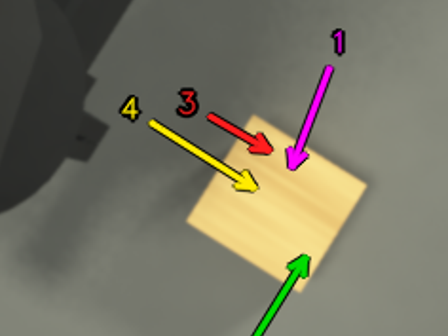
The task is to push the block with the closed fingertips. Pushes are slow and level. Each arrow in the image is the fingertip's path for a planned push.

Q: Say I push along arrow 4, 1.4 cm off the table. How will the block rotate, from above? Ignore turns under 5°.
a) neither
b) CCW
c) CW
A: a
